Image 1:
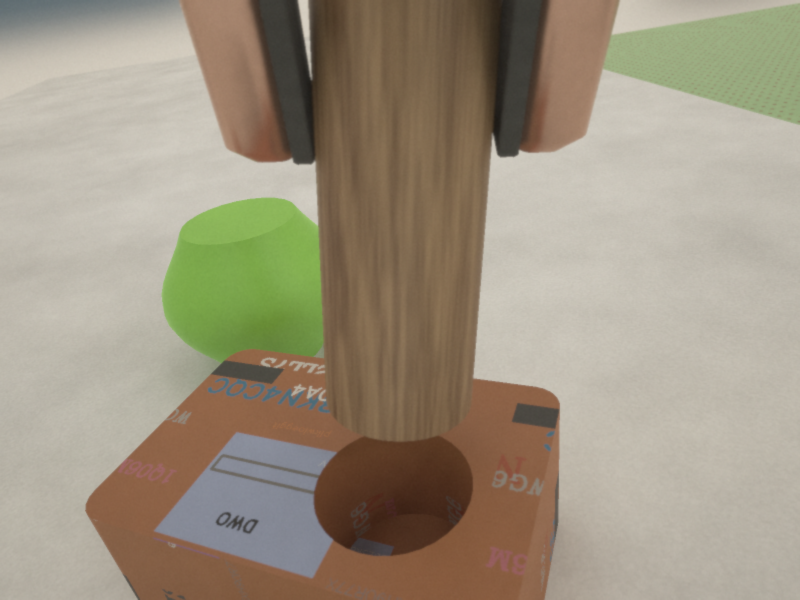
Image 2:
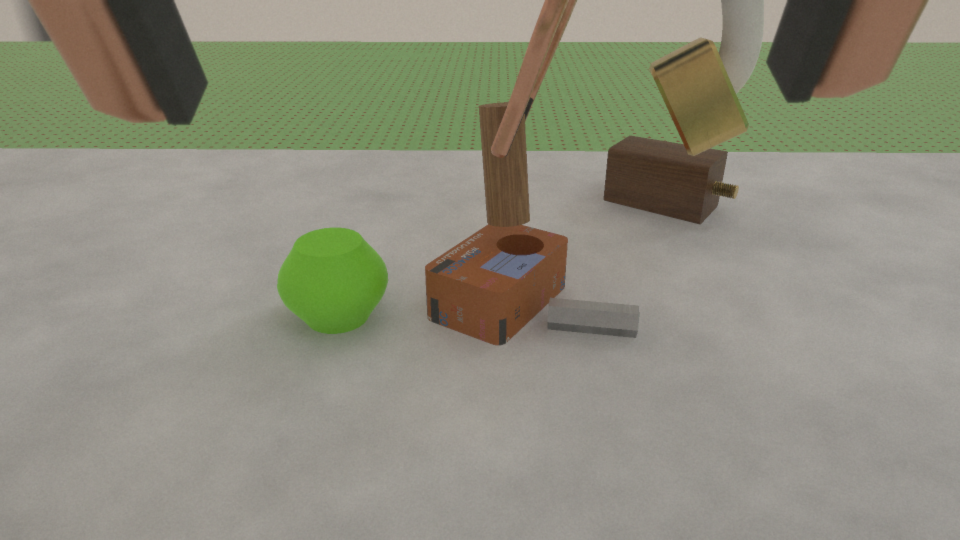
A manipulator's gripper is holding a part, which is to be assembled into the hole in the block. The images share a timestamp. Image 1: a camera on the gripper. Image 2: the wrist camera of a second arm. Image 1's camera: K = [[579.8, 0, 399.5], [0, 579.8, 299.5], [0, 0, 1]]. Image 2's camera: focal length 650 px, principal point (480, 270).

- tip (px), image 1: (398, 395)
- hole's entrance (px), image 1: (392, 484)
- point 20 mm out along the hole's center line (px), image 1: (368, 360)
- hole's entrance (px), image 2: (520, 244)
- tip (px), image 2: (508, 220)
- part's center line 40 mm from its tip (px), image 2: (502, 127)
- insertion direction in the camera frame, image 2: [0.00, 0.88, 0.48]
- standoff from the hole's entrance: 9.8 mm
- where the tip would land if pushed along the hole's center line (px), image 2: (508, 241)
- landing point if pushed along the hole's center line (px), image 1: (408, 450)

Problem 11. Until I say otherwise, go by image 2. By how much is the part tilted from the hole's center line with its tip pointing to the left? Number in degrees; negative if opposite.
-5

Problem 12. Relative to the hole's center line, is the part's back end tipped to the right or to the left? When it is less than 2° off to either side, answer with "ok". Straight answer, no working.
left

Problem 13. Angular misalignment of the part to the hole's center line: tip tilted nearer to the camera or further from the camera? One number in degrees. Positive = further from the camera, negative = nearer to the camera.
-9

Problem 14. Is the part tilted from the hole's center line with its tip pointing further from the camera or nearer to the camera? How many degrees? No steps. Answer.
nearer, 9°

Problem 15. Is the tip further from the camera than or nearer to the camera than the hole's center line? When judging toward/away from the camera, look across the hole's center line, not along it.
further

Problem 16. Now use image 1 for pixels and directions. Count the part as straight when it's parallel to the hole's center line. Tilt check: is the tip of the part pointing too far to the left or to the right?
left

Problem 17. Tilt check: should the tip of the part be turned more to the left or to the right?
right
